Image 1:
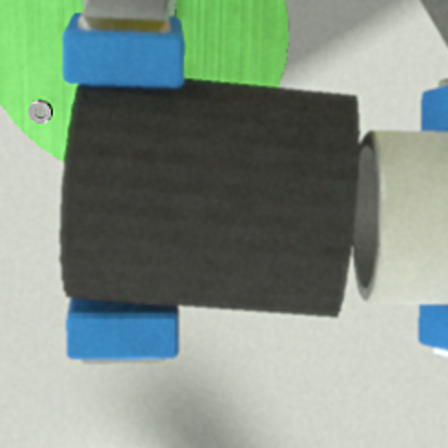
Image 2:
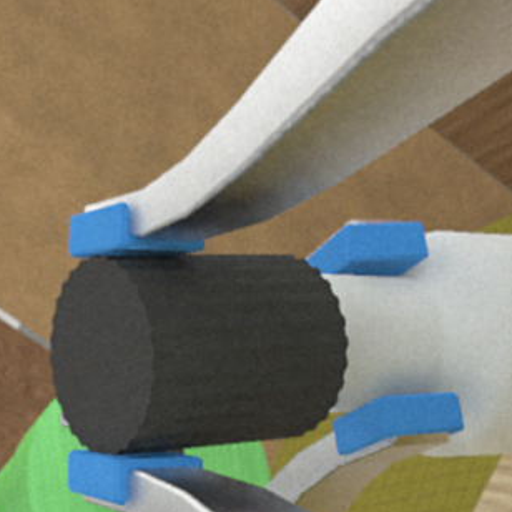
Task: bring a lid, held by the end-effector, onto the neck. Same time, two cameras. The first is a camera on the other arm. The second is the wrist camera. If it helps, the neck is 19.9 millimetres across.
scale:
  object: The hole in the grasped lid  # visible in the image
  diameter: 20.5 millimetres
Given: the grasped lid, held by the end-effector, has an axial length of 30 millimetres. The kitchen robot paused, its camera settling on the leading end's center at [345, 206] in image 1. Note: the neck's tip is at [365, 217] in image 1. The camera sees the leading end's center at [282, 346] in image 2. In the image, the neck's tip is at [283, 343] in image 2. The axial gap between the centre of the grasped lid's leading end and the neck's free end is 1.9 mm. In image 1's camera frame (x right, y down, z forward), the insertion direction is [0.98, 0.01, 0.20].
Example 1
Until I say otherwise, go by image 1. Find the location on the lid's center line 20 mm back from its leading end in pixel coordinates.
[170, 191]

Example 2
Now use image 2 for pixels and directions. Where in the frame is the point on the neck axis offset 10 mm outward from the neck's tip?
[223, 342]

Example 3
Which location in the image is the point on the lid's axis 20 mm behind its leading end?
[163, 352]

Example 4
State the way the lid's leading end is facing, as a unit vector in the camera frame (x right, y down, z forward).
[0.89, -0.06, 0.44]

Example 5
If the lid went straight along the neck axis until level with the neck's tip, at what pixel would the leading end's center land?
[294, 346]

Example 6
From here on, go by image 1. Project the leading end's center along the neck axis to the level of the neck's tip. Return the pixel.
[362, 206]

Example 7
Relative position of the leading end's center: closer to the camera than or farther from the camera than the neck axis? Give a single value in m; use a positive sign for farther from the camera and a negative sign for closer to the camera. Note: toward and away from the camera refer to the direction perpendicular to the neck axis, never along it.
0.0022

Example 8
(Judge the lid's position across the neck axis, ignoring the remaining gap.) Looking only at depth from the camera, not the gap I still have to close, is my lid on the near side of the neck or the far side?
It's on the far side.

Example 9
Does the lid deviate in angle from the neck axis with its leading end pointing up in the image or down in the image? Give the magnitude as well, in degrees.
4° down

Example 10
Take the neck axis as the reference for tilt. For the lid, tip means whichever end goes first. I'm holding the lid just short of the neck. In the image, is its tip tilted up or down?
Down

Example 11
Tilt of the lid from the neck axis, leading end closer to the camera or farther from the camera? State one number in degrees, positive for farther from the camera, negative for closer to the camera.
-4

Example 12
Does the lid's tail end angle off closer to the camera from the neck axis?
no

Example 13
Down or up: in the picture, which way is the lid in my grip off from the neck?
up

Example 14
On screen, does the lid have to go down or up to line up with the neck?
Down

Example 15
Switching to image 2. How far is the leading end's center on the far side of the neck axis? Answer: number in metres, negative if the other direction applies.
-0.0025

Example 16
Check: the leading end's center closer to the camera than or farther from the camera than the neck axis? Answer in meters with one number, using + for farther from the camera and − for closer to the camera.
-0.0025
